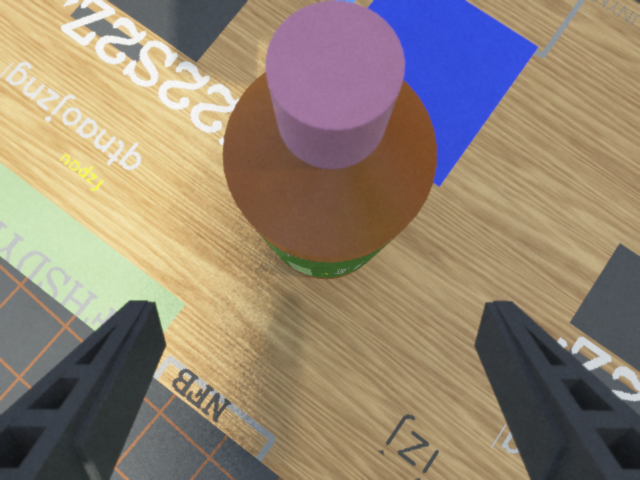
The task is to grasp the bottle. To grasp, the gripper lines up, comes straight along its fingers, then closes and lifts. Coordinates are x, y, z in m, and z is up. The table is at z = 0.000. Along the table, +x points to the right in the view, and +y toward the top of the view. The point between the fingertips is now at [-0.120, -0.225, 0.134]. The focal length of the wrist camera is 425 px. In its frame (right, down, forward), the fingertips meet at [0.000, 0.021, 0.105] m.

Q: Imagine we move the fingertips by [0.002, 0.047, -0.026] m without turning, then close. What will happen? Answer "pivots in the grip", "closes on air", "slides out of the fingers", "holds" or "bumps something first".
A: holds

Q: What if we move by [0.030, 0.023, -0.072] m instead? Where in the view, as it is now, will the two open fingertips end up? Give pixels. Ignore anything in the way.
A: [299, 261] and [483, 261]

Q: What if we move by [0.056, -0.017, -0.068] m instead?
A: [362, 358] and [558, 358]
